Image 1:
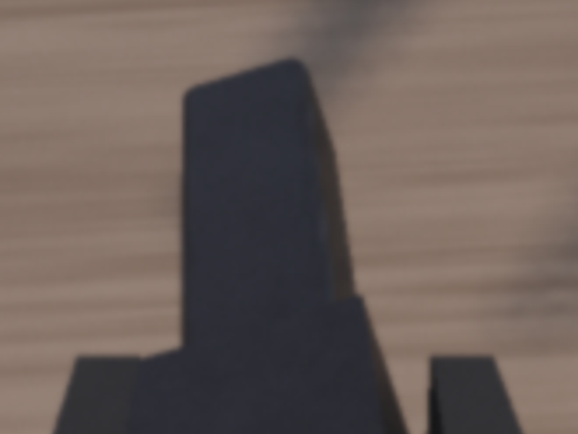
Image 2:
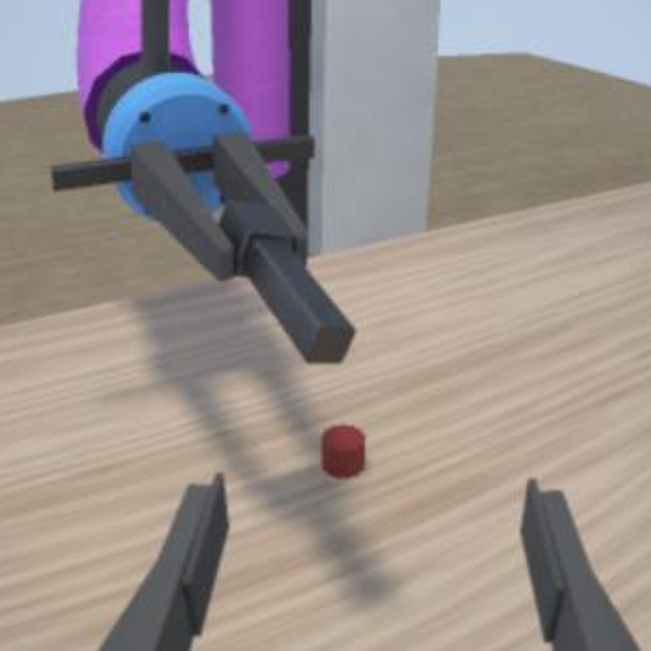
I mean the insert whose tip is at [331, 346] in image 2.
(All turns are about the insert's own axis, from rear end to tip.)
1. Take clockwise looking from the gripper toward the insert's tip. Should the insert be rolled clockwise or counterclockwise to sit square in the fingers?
Clockwise
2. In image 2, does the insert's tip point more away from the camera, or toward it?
Toward
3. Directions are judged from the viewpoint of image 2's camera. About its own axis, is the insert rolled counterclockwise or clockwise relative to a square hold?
Clockwise
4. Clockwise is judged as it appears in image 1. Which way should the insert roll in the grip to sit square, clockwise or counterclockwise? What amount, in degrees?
17° clockwise
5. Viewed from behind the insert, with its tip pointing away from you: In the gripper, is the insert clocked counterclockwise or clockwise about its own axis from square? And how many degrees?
17° counterclockwise
